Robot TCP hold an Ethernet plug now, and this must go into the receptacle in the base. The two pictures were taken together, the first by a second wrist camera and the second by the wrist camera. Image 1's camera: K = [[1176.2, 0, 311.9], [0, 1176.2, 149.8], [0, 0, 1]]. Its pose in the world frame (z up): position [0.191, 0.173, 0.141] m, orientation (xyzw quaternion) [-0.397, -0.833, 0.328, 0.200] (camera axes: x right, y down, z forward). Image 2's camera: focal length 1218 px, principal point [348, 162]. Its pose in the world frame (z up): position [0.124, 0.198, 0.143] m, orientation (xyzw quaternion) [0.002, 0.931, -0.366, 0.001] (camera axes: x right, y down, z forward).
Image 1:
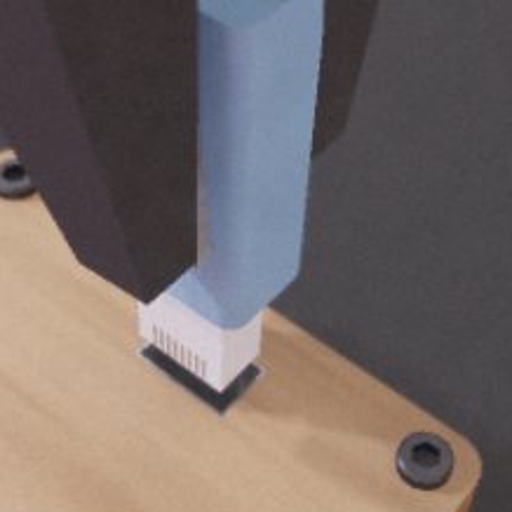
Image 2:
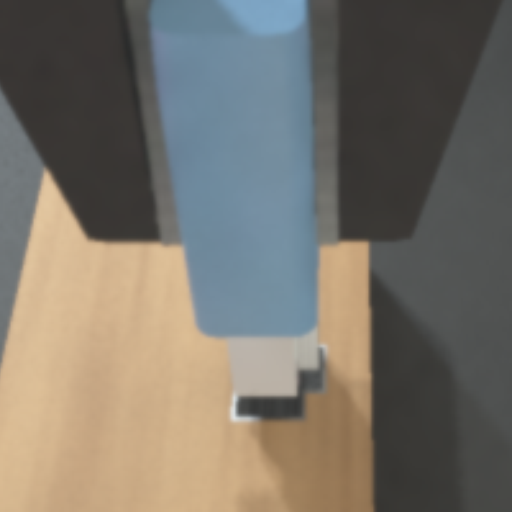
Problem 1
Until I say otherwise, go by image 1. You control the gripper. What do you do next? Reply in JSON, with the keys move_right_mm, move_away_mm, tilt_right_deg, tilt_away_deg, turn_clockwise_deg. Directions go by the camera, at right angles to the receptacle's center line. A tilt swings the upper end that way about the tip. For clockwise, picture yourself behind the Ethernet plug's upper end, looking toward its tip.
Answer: {"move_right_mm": 0.2, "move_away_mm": 0.0, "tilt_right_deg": 0, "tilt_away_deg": 0, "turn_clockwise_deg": 0}
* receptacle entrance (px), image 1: [200, 362]
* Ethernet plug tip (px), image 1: [199, 344]
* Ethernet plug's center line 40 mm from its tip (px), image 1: [201, 71]
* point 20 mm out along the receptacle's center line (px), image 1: [201, 247]
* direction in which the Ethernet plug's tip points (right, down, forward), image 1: [-0.07, 0.71, 0.70]
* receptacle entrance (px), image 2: [270, 368]
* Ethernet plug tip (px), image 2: [268, 350]
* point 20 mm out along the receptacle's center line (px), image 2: [260, 254]
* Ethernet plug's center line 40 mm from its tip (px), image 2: [243, 77]
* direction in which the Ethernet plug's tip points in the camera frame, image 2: [0.00, 0.68, 0.73]
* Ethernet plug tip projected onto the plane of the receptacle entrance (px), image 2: [269, 368]
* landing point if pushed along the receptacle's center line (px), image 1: [199, 362]
